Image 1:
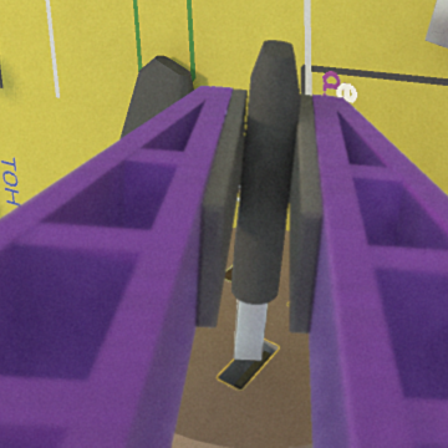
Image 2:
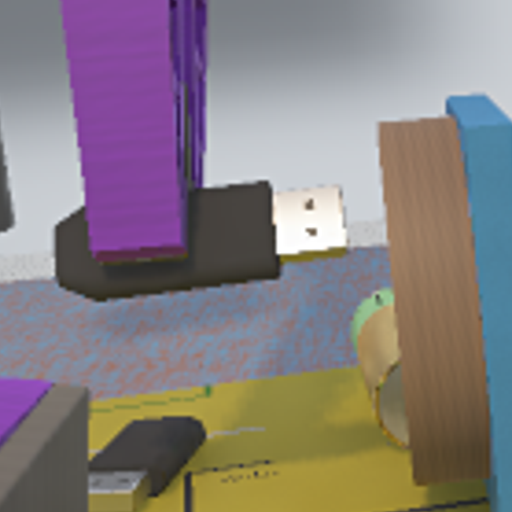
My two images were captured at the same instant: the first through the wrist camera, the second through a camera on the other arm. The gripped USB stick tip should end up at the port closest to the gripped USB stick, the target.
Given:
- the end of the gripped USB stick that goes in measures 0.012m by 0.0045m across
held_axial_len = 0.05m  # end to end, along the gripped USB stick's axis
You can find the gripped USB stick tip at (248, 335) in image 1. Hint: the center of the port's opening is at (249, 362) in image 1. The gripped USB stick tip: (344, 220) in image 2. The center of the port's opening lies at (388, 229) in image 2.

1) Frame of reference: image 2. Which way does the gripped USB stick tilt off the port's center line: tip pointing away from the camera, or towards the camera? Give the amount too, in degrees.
Towards, 0.4°
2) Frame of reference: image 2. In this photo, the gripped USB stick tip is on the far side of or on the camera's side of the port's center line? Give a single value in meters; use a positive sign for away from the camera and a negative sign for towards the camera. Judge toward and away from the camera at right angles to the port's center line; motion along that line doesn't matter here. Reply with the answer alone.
0.0003
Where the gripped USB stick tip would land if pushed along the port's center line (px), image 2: (386, 216)
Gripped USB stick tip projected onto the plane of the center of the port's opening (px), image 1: (244, 371)
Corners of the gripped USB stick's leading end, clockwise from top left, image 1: (235, 312), (261, 313), (261, 361), (233, 360)
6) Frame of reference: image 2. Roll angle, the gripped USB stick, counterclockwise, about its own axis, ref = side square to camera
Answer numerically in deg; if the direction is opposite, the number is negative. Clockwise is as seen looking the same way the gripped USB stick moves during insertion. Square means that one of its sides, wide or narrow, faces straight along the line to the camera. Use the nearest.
24.4
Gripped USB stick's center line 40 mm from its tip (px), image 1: (272, 110)
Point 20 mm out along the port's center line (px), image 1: (258, 262)
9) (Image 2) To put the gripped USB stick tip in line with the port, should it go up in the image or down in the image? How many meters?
Down, 0.0024 m
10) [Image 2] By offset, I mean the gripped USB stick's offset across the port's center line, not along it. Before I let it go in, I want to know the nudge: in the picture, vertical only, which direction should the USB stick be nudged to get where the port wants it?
Down
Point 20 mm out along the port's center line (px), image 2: (273, 240)
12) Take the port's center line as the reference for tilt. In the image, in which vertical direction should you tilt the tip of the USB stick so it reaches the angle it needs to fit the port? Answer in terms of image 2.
Down
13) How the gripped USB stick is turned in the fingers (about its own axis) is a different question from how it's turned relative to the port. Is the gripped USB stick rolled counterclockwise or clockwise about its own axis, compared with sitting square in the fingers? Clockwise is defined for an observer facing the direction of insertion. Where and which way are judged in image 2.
Counterclockwise
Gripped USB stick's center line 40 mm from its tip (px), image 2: (113, 249)
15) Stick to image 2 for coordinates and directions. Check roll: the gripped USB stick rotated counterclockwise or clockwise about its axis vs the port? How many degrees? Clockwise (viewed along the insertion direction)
Counterclockwise, 32.6°
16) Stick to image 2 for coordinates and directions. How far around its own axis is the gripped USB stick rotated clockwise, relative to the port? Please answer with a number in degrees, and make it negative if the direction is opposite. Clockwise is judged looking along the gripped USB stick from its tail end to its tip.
-32.6
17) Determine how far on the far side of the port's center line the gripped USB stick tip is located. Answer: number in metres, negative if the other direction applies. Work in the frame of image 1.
-0.0023
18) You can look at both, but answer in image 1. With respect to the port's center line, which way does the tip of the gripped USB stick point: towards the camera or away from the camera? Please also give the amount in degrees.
Towards, 1.4°
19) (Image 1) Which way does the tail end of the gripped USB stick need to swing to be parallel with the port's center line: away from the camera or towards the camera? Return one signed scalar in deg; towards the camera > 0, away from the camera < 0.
1.4
